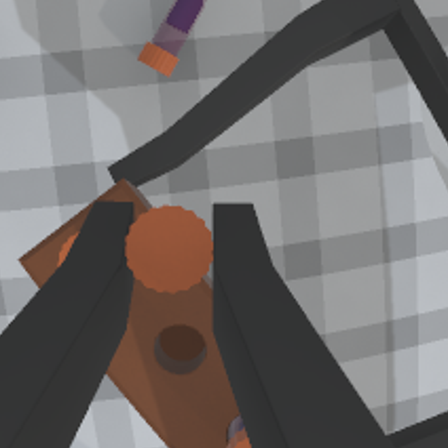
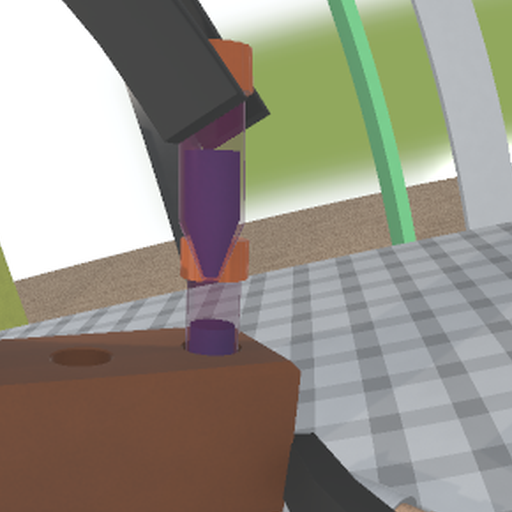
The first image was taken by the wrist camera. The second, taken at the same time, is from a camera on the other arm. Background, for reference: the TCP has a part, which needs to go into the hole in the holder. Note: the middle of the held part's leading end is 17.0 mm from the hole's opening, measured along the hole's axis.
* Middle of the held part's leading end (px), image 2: [210, 281]
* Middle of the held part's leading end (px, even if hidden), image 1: [179, 244]
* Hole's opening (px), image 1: [179, 349]
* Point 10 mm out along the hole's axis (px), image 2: [80, 306]
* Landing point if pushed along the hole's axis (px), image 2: [206, 375]

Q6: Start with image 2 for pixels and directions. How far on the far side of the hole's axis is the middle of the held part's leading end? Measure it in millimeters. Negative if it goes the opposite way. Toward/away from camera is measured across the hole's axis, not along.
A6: -10

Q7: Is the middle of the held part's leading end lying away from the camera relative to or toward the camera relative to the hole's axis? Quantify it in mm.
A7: Toward, 10 mm
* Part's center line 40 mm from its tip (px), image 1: [169, 249]
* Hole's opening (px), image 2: [81, 356]
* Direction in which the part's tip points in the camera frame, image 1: [0.00, 0.22, 0.97]
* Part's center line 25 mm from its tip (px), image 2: [212, 135]

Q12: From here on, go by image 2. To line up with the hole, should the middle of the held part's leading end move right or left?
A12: Left

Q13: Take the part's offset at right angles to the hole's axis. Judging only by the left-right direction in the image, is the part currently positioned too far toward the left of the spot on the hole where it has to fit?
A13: No
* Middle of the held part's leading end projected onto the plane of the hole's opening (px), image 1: [182, 242]
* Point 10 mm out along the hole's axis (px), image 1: [178, 357]

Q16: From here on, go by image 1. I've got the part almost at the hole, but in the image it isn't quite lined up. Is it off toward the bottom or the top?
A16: top
